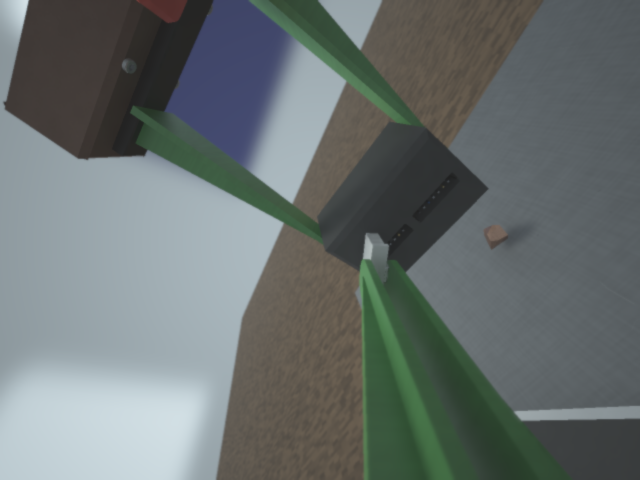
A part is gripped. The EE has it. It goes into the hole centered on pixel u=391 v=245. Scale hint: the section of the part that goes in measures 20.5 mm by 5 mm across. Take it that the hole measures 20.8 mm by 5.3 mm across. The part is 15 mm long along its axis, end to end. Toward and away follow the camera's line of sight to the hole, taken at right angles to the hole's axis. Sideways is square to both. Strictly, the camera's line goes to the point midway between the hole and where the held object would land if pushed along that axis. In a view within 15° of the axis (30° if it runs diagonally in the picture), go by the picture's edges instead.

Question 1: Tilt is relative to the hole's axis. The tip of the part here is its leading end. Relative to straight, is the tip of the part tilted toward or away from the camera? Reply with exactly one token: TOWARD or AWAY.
AWAY
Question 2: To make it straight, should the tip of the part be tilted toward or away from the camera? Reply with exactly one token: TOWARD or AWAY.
TOWARD
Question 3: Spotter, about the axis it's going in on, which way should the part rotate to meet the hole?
Clockwise
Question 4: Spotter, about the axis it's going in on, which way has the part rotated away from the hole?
Counterclockwise
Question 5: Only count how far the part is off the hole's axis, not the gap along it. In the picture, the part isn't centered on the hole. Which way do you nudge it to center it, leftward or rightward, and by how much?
Rightward, 10.0 mm
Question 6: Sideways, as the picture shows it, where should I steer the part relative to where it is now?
Further right
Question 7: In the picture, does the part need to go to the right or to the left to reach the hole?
It needs to go to the right.
